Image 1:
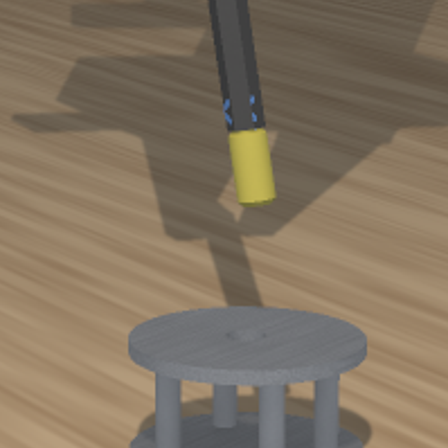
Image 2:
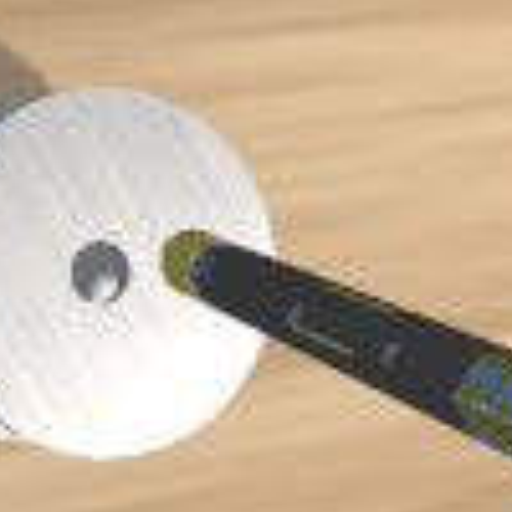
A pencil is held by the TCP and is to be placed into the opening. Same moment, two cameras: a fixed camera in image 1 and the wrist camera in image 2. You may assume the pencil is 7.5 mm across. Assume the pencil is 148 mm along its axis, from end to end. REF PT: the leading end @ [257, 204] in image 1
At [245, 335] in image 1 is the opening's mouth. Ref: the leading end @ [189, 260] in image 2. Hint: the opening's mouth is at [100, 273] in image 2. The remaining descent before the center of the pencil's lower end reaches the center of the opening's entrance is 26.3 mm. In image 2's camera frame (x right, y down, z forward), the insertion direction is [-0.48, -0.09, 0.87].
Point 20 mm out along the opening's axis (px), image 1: [246, 236]
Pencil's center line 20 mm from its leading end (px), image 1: [242, 102]
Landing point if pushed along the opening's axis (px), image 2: [105, 257]
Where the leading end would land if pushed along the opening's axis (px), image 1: [256, 335]

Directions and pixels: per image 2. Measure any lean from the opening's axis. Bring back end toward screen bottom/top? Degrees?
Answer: Toward screen top, 5.6°

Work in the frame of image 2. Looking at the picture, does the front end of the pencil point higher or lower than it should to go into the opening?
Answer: higher

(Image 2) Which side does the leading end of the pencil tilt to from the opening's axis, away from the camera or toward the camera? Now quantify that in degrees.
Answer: 9.8 degrees away

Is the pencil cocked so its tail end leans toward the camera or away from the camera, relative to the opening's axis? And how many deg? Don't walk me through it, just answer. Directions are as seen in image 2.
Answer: 9.8 degrees toward

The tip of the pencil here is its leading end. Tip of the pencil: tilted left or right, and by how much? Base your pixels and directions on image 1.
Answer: Right by 8.9°

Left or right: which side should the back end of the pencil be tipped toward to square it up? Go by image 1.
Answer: Right
